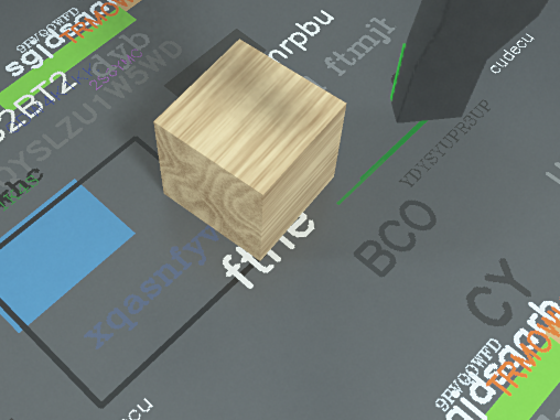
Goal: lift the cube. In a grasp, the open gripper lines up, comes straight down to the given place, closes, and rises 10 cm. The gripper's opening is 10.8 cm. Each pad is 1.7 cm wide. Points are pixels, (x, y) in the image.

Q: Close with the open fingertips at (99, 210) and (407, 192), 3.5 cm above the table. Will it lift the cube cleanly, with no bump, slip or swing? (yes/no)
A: no
